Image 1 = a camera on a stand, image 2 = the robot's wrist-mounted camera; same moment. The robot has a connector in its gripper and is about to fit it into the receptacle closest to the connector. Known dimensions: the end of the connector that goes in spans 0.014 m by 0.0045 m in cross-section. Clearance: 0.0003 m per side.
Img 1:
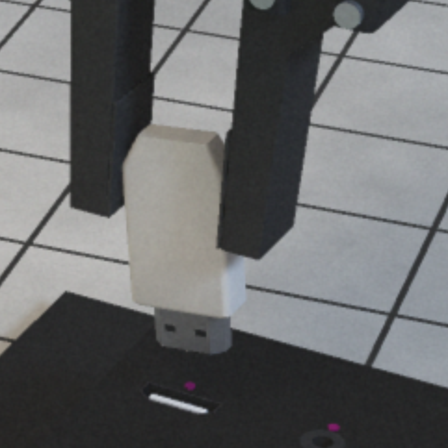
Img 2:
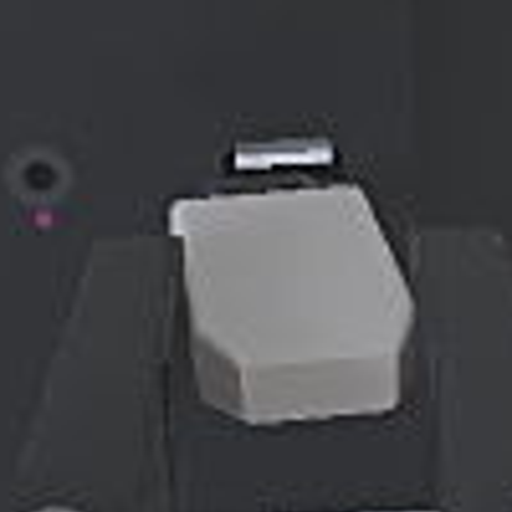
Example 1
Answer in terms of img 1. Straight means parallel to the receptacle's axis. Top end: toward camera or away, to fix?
toward

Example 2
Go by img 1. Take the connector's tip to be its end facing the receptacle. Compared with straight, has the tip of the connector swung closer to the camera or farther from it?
closer

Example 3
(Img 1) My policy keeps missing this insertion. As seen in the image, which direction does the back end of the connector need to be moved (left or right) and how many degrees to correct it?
Right, 7 degrees

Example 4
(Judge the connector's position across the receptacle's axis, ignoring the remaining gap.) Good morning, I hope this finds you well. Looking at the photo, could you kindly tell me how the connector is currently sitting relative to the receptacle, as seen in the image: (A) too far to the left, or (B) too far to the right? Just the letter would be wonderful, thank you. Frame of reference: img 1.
B

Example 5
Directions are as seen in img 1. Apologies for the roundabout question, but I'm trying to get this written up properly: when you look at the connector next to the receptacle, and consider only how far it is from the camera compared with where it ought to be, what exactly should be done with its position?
Move it farther from the camera

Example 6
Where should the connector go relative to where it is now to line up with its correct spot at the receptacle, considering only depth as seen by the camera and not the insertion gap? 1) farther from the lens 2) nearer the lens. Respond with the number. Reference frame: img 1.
1

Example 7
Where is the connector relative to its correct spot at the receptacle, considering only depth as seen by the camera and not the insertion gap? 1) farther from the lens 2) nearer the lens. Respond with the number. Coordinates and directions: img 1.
2
